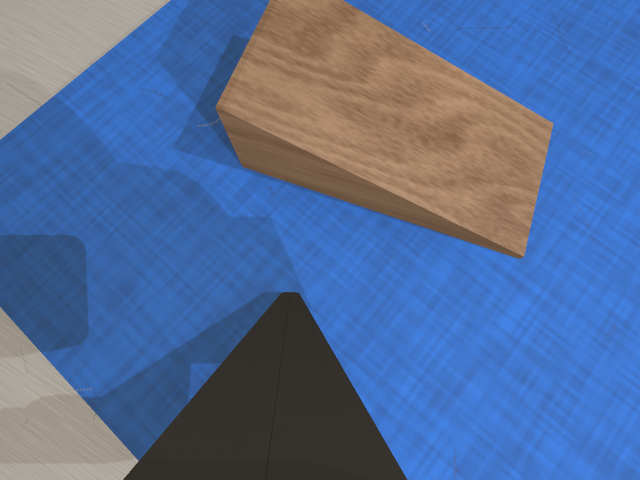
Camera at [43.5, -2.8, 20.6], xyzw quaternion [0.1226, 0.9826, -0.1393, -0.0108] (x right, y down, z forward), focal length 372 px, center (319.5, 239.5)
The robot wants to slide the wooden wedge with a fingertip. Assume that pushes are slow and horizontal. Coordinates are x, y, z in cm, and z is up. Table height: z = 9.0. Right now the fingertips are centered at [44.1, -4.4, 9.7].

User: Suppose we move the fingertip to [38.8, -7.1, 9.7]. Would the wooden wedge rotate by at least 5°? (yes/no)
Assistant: yes

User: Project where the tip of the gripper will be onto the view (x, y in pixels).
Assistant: [434, 172]

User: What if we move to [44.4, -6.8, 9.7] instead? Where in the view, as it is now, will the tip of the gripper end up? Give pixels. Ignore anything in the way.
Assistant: [265, 222]
